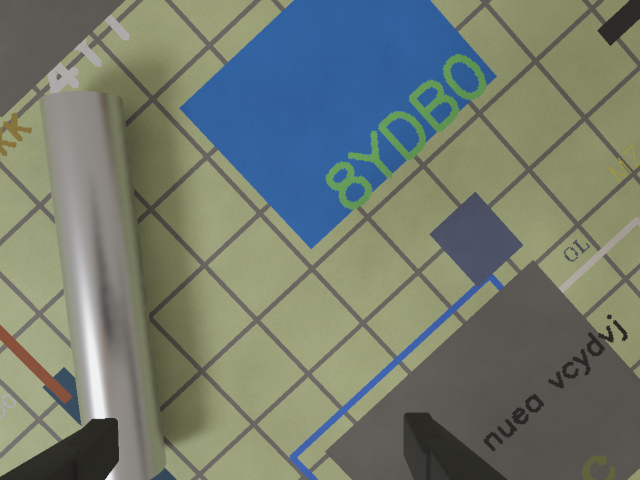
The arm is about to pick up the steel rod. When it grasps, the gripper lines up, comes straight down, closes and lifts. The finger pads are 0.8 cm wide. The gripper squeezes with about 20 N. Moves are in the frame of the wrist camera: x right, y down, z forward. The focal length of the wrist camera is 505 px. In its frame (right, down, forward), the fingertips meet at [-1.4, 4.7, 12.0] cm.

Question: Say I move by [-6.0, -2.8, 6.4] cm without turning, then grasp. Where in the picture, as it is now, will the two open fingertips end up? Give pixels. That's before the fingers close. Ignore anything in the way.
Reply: [23, 291] and [209, 289]

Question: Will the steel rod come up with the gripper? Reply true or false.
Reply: true

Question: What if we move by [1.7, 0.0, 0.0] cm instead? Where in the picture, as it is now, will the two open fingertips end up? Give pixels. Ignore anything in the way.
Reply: [192, 439] and [474, 434]
